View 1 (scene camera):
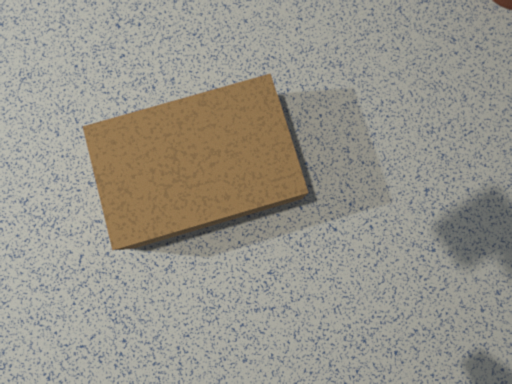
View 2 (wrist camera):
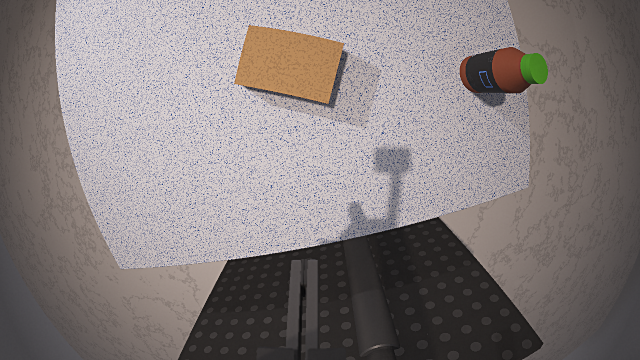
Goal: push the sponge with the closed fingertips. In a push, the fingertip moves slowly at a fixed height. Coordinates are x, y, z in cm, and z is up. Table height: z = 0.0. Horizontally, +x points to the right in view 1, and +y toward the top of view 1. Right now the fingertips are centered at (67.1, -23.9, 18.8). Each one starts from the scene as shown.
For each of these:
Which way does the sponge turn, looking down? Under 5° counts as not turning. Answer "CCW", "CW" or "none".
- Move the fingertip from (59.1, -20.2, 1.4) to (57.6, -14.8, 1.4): CW
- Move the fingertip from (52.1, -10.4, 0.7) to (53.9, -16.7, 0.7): CCW
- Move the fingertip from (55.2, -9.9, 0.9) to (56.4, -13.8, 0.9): CCW
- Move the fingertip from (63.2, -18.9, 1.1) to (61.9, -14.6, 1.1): CCW
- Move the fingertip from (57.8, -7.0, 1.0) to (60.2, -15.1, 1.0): CW
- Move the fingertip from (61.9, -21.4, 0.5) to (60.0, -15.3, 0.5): CCW
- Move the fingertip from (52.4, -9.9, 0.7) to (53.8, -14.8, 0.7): CCW
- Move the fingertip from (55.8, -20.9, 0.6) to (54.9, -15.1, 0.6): CW
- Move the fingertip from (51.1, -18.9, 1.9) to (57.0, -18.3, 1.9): CCW
